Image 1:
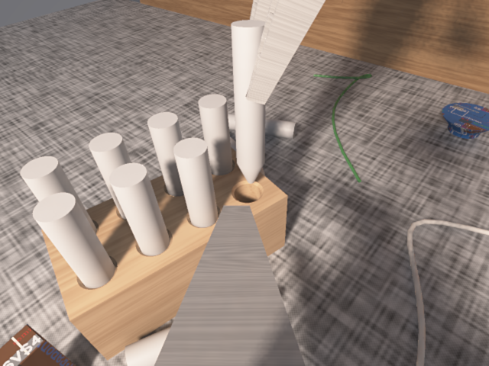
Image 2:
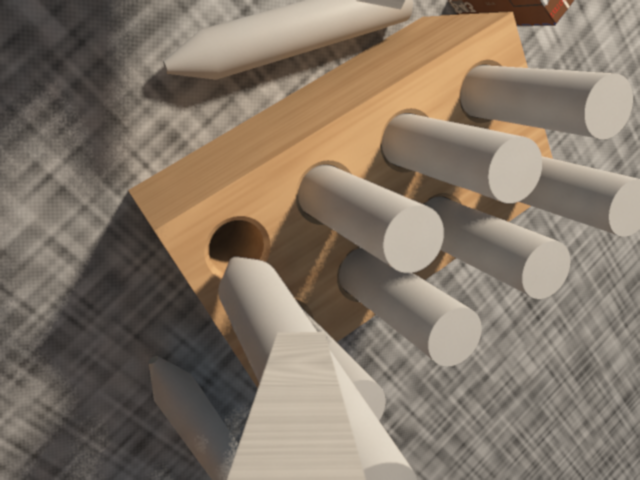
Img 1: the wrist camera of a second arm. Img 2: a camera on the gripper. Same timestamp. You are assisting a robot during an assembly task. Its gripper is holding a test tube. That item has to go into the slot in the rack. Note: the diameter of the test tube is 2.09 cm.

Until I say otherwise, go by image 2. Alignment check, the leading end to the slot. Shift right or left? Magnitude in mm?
4 mm right

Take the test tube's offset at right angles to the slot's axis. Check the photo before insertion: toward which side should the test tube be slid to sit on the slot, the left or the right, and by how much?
The right, 4 mm

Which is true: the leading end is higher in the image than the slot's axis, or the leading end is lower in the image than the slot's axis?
lower

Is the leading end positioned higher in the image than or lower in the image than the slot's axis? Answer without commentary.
lower

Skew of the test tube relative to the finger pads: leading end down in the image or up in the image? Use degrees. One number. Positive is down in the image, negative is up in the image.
0.0

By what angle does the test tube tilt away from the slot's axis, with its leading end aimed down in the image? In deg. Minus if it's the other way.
-6.6

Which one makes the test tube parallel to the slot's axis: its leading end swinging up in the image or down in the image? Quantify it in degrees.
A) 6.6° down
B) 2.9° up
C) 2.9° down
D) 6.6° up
A
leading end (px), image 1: (250, 181)
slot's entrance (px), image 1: (247, 191)
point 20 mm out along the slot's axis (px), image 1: (246, 172)
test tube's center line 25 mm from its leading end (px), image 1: (250, 154)
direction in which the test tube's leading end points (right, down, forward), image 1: [0.02, 0.80, 0.60]
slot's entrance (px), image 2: (238, 249)
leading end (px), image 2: (235, 263)
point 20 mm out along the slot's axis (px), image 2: (255, 266)
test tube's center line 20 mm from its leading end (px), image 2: (250, 289)
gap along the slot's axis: 7 mm
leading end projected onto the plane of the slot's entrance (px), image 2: (229, 257)
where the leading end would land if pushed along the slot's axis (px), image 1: (251, 188)

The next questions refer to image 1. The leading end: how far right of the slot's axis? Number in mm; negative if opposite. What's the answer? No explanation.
+3

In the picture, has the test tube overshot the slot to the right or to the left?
It has overshot to the right.
